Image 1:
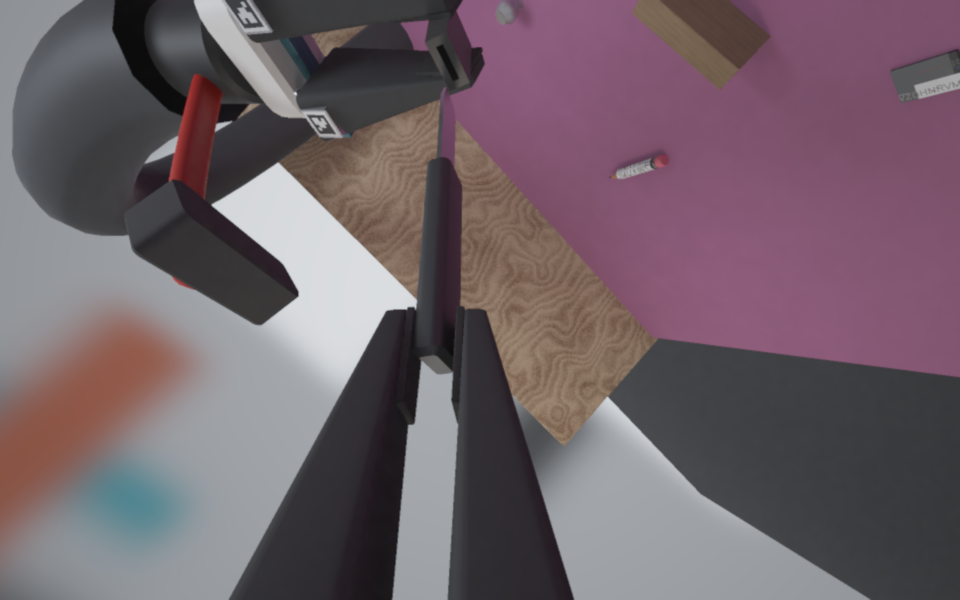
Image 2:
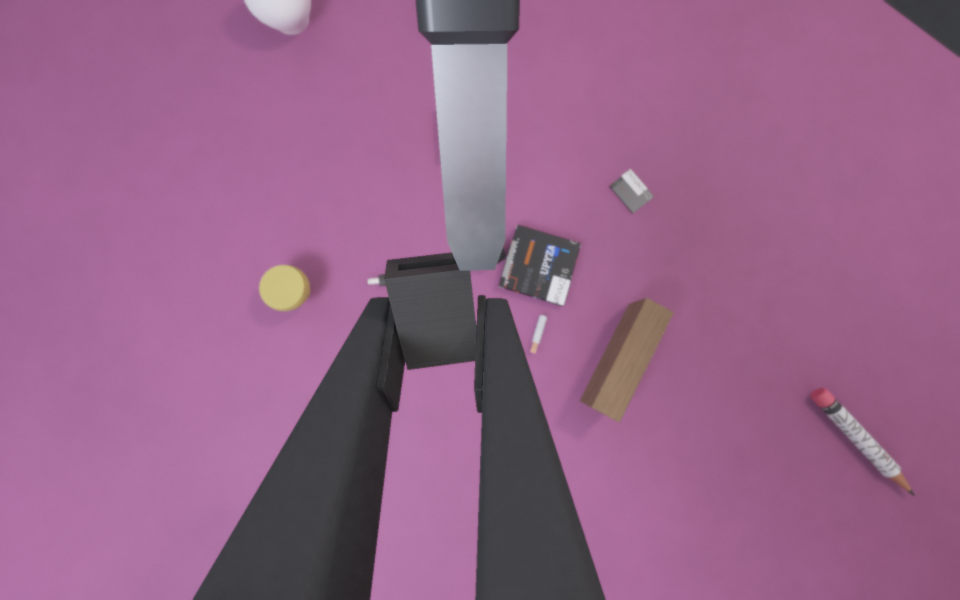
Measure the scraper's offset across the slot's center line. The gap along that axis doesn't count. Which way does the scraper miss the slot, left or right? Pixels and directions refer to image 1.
right
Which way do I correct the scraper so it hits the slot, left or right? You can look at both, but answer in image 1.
left
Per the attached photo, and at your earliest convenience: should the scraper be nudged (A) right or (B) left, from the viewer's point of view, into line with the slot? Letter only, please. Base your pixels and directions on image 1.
B
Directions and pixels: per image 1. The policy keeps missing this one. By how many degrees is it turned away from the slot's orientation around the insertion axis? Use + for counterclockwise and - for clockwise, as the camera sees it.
-7°
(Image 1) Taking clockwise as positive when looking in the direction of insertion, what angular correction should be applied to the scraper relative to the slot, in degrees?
-7°
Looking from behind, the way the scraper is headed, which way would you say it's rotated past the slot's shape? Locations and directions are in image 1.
Clockwise.
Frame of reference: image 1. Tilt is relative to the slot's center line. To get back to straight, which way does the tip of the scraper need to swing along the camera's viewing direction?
Away from the camera
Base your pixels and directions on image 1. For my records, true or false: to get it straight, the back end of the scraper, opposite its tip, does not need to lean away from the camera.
True
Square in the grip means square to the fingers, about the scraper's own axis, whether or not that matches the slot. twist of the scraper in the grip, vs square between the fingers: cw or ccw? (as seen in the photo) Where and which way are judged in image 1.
ccw
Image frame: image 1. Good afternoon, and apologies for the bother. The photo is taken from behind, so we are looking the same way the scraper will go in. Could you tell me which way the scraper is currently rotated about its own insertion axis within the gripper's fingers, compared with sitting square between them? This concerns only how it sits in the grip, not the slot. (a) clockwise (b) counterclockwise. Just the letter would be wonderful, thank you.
b
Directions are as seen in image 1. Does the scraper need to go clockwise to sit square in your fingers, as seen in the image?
Yes
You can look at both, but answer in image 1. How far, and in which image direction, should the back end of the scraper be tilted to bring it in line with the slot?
2° to the left
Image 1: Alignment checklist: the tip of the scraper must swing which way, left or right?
right
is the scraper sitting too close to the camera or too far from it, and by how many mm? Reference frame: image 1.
too far from the camera, 13.2 mm
